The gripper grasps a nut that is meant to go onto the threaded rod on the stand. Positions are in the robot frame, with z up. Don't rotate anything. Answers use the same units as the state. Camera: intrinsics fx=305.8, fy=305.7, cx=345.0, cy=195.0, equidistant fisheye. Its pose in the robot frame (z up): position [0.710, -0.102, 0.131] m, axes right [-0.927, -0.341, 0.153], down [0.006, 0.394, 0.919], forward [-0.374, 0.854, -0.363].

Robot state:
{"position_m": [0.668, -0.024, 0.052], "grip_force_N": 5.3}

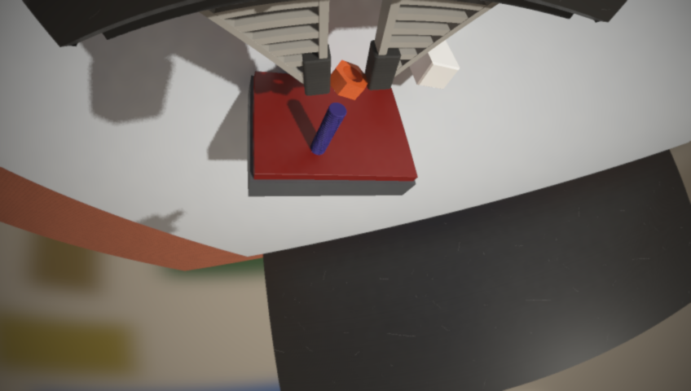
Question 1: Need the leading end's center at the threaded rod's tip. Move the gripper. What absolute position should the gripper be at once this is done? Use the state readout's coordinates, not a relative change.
[0.665, -0.010, 0.052]

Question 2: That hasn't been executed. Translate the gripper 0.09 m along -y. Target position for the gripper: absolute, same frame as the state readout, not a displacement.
[0.668, -0.114, 0.052]

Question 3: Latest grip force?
5.3 N
